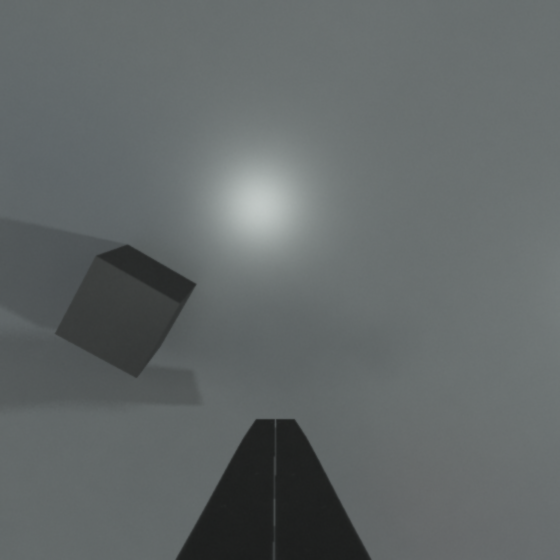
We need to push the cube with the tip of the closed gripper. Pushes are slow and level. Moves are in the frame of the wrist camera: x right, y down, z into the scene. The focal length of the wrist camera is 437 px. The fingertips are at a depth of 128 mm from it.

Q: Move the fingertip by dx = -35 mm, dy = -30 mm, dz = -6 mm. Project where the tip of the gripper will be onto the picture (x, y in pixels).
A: (148, 334)

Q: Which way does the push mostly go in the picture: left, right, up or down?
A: left

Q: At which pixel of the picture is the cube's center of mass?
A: (132, 306)

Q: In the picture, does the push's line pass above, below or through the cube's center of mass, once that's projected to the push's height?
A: Through it

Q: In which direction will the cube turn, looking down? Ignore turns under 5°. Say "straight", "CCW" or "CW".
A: straight

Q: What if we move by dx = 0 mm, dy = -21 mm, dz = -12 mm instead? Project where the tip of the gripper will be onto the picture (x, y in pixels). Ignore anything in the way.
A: (274, 368)
